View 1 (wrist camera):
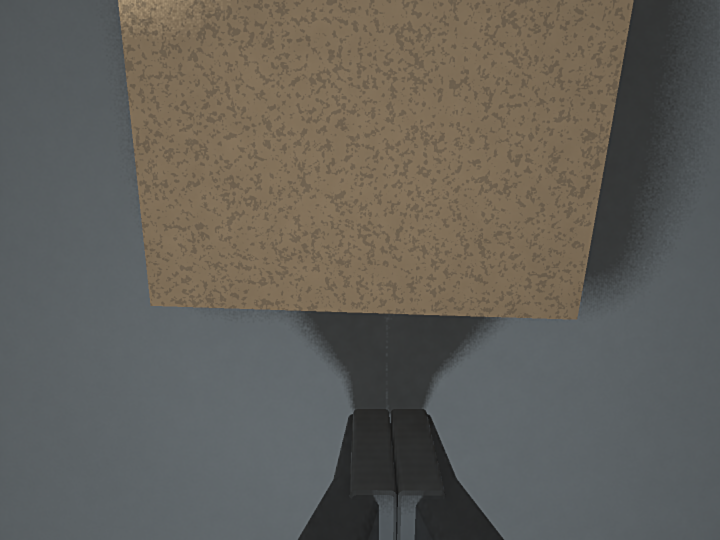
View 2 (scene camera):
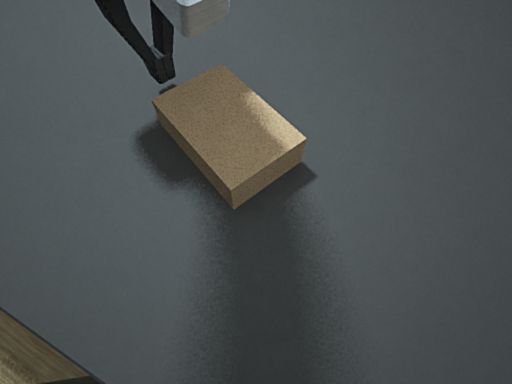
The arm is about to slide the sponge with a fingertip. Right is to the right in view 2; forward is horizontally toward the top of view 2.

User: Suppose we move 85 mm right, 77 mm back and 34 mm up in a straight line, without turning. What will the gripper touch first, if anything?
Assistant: The sponge
